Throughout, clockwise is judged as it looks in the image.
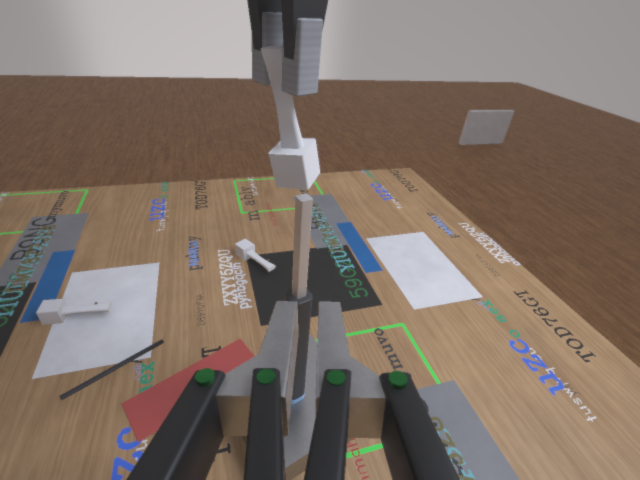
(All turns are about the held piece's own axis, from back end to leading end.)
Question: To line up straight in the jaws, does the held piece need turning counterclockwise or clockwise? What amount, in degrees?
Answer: 25° clockwise
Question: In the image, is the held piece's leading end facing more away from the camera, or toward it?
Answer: away
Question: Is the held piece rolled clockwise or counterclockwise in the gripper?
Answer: counterclockwise
